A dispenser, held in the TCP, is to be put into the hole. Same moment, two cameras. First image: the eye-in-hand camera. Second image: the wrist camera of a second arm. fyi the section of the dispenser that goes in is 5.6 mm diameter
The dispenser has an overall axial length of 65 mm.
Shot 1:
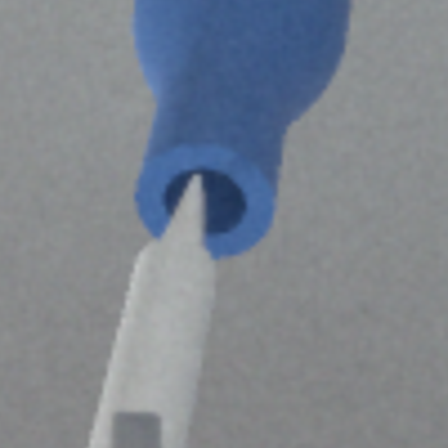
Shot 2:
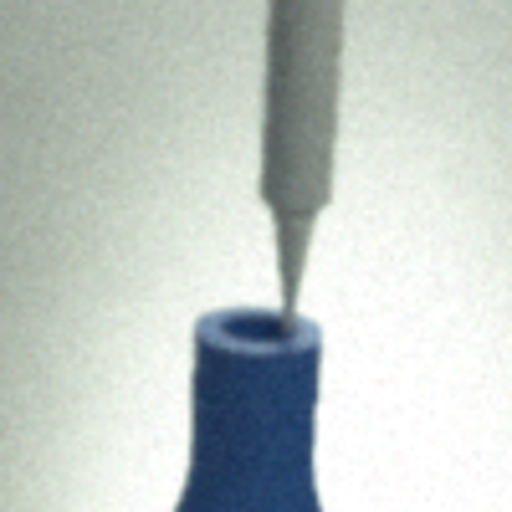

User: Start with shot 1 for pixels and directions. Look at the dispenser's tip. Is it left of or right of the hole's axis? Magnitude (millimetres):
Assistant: 1.3 mm left
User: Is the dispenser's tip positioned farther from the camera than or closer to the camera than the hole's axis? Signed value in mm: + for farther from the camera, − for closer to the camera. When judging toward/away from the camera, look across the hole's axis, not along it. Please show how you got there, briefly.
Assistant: Shot 1: tip at (197, 178), hole at (204, 202)
Shot 2: tip at (288, 330), hole at (259, 328)
Let g be the gap along the axis, d the offset away from shot 1's camera, and s the offset to the right in shot 1
s ≈ -1.3 mm
In shot 1 it looks -2.5 mm out along the axis: 0.61 g + 0.79 d = -2.5
In shot 2 it looks -0.1 mm out along the axis: 0.93 g + 0.21 d - 0.3 s = -0.1
Solving: g = 0.2 mm, d = -3.3 mm
Answer: -3.3
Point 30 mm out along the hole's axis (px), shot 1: (168, 388)
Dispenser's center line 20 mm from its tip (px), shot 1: (171, 294)
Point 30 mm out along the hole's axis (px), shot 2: (270, 80)
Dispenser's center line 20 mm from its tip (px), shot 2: (297, 167)
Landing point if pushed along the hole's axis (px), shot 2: (288, 332)
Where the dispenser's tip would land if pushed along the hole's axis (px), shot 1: (197, 177)
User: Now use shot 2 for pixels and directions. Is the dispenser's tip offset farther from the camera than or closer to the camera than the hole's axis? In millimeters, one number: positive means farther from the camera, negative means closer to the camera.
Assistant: -0.7
